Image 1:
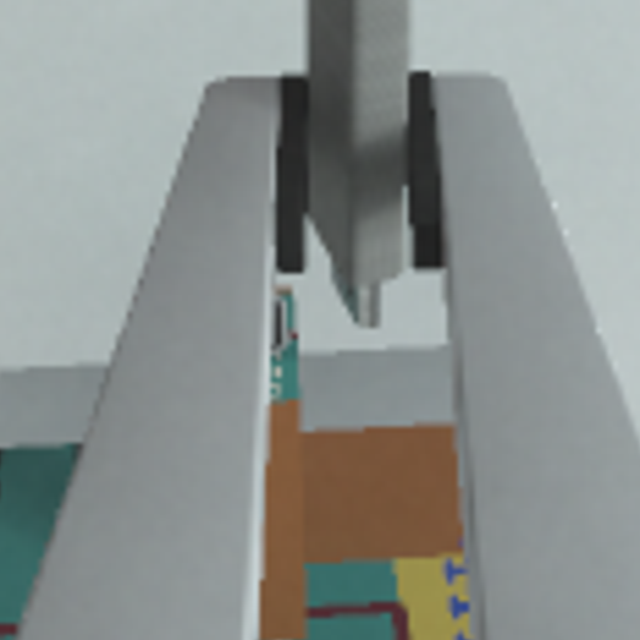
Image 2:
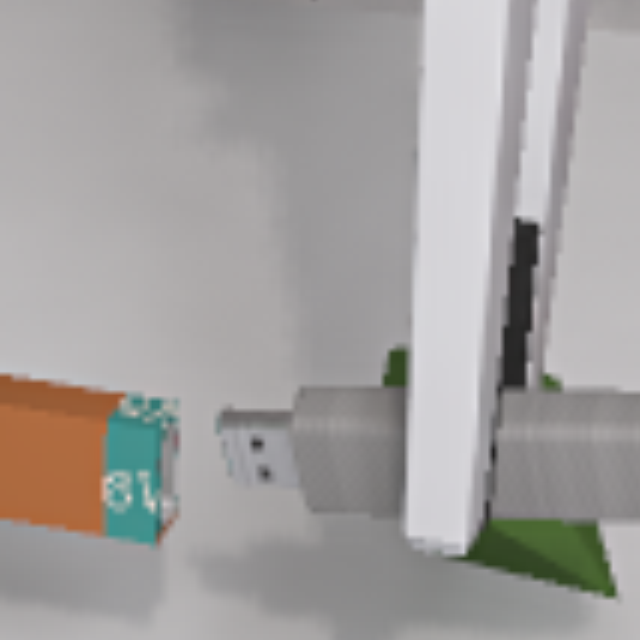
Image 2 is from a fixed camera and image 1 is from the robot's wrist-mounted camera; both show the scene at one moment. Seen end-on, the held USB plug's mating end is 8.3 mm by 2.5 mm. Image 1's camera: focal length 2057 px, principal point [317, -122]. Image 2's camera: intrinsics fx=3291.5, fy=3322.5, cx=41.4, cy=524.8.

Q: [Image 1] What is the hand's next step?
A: Tilt the held USB plug's back end 9° to the far side, pivoting on its tip. Roll it 18° clockwise, as seen from its back end. Shift the held USB plug 8.8 mm left and 7.8 mm to the far side. Then guide it straight in.
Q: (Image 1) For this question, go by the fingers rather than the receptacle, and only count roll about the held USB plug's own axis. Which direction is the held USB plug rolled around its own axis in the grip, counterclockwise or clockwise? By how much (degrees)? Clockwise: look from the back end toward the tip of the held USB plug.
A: counterclockwise, 22°
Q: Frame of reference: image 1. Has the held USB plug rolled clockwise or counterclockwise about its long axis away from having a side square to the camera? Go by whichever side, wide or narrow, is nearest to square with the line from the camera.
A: counterclockwise
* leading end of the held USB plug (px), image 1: [355, 300]
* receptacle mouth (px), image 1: [265, 323]
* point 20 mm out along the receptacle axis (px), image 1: [258, 153]
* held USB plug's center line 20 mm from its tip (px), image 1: [356, 139]
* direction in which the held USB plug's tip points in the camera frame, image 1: [0.01, 0.83, 0.55]
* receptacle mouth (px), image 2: [167, 474]
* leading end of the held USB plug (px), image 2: [228, 447]
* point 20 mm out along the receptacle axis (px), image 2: [378, 509]
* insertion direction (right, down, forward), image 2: [-0.94, -0.16, 0.30]
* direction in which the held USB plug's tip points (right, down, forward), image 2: [-0.93, -0.03, 0.37]
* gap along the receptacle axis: 8.2 mm
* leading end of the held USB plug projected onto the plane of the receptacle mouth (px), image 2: [140, 433]
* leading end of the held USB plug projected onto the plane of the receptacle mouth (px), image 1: [356, 370]
